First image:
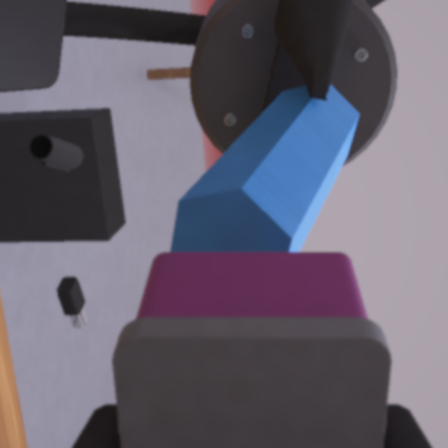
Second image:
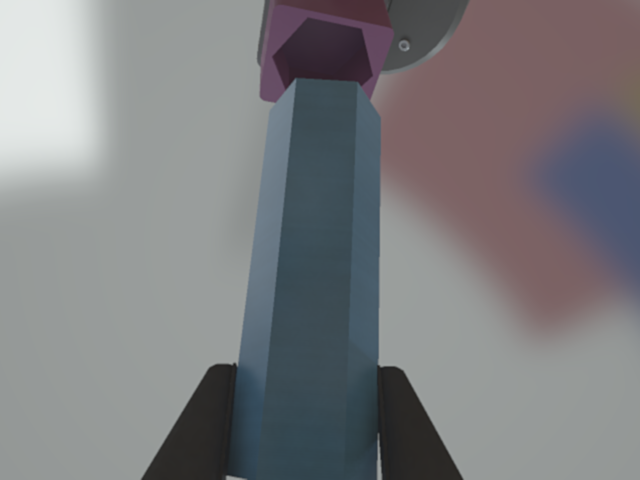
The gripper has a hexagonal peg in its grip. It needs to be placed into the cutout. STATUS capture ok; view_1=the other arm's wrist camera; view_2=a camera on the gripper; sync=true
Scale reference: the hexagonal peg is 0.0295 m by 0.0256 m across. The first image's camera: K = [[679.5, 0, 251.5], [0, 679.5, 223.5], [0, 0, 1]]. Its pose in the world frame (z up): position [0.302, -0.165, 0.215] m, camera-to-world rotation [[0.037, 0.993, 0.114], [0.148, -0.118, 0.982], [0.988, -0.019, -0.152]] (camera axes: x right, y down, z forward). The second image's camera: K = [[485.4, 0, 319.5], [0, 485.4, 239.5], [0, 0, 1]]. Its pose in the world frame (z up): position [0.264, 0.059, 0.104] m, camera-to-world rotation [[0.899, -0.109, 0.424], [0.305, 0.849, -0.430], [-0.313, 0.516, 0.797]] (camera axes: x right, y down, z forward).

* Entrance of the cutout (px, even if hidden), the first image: [251, 347]
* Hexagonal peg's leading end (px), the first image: [228, 248]
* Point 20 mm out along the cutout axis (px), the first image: [251, 289]
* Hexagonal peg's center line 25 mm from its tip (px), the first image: [261, 201]
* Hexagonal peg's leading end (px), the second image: [325, 114]
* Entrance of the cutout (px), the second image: [323, 66]
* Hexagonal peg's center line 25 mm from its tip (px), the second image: [319, 197]
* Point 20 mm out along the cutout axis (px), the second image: [327, 103]
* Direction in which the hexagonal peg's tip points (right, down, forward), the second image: [0.06, -0.91, 0.40]
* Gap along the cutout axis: 32.7 mm
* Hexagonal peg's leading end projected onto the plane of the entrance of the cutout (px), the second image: [318, 50]
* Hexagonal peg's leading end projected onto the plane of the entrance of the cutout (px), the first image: [222, 334]
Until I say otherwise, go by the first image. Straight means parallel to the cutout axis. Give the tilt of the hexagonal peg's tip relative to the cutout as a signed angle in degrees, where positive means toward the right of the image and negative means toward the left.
-17°
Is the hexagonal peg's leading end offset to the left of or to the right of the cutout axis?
Left
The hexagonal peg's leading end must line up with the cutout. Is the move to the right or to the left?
Right
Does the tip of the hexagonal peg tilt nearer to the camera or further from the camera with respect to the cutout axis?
Further
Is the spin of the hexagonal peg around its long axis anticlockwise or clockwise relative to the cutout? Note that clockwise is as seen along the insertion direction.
Anticlockwise
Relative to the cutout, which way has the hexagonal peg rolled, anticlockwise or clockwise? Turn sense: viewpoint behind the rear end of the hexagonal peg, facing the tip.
Anticlockwise
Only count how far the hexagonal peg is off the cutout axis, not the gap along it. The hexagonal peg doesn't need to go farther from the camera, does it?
Yes, it does.
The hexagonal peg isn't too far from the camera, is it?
No, it isn't.
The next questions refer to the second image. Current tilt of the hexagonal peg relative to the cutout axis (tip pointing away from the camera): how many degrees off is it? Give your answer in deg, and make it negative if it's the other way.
-15
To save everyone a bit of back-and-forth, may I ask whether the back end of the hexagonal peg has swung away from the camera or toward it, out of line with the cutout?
Away
